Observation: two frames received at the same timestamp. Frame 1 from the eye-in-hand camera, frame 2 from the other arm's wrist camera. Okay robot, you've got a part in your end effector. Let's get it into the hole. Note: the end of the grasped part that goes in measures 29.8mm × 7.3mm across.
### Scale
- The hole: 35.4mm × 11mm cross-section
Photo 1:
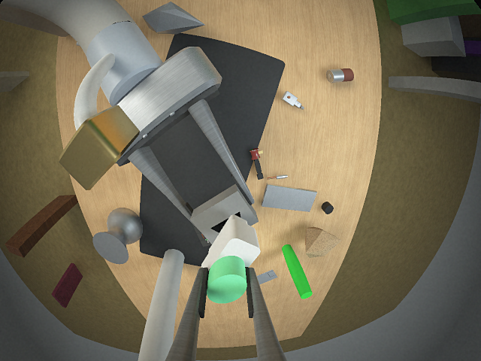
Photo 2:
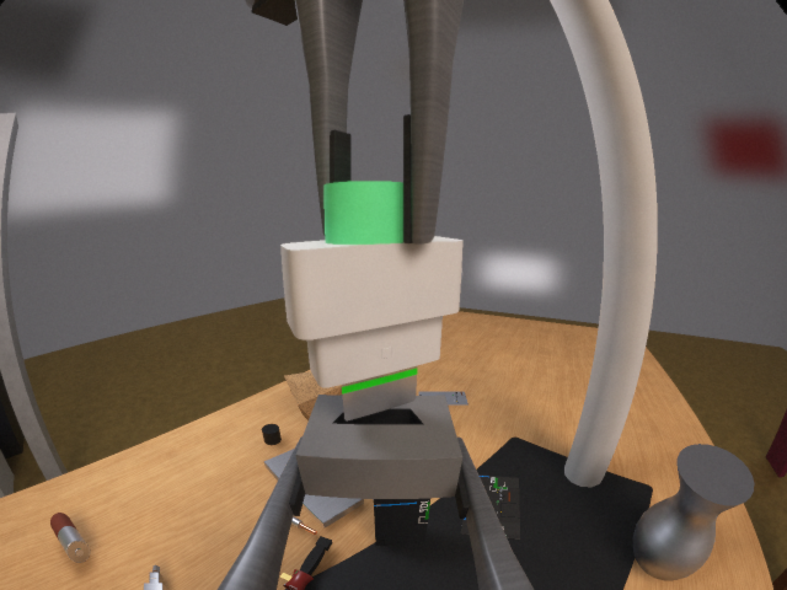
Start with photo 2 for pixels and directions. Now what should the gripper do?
Twist the part 27 degrees clockwise, as seen from its back end. Then guide it straight in.
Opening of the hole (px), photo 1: (227, 224)
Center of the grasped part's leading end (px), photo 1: (227, 226)
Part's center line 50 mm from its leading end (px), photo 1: (226, 260)
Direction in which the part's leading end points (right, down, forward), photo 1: [-0.04, -0.33, 0.94]
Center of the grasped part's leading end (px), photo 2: (377, 406)
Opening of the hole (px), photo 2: (378, 416)
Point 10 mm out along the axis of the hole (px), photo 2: (377, 395)
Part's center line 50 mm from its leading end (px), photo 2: (375, 277)
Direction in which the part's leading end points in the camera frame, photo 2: [0.00, 0.95, 0.30]
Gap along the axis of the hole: 5 mm
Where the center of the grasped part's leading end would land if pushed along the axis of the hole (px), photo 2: (378, 417)
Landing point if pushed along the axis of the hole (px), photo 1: (227, 223)
